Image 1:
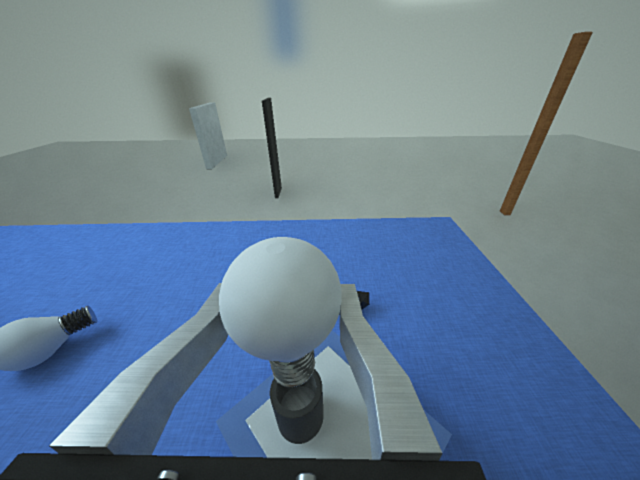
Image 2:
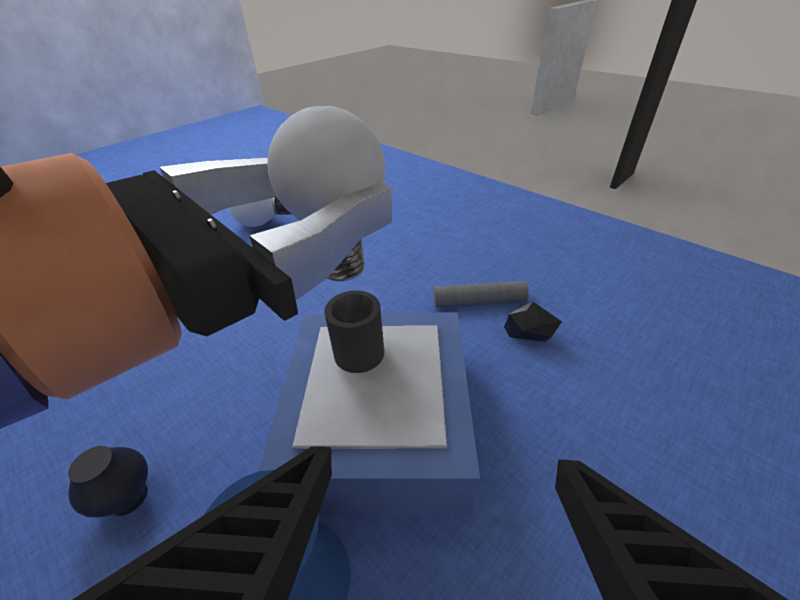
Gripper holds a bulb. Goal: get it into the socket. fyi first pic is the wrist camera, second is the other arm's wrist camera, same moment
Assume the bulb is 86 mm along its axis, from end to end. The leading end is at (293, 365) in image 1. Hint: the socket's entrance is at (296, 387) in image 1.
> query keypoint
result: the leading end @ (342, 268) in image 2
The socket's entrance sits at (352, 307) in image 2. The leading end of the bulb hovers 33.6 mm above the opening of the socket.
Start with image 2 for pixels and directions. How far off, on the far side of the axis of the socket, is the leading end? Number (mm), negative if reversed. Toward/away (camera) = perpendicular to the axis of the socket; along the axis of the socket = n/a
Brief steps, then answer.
Image 2: leading end at (342, 268), socket at (352, 307)
Image 1: leading end at (293, 365), socket at (296, 387)
Let g be the gap along the axis, d the offset away from image 2's camera, and s the offset to the right in image 2
s ≈ -2.0 mm
In image 2 it looks 23.0 mm out along the axis: 0.75 g + 0.66 d = 23.0
In image 1 it looks 0.6 mm across the axis (right is positive): -0.66 d + 0.75 s = 0.6
Solving: g = 33.5 mm, d = -3.2 mm
=> -3.2
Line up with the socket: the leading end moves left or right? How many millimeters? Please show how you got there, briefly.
Leading end at (342, 268), socket at (352, 307)
Gap along the axis ≈ 33.6 mm
Pushed straight in, it lands at (349, 311)
Its miss has a component of 3.2 px left
Scale that way ≈ 1.59 px/mm
Offset = 3.2 / 1.59 = 2.0 mm
=> Right, 2.0 mm
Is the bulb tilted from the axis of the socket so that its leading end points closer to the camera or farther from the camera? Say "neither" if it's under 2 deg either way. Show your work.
If it were straight, the bulb would be seen about 54° from end-on
It's seen about 55° from end-on
Its back end leans 55 - 54 = 1° farther from the camera, so its leading end points closer to the camera
=> neither
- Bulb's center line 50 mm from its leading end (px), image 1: (284, 308)
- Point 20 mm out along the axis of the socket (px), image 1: (293, 372)
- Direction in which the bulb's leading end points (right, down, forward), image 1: [0.01, 0.84, 0.54]
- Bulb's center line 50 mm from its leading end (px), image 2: (330, 186)
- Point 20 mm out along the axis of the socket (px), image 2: (348, 283)
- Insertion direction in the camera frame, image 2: [0.04, 0.75, 0.66]
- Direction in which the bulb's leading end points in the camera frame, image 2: [0.03, 0.76, 0.65]
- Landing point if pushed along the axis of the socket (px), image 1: (298, 393)
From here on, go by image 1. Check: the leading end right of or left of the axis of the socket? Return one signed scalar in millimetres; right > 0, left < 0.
+0.6
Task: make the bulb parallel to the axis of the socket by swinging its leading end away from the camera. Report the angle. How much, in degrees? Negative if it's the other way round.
+1
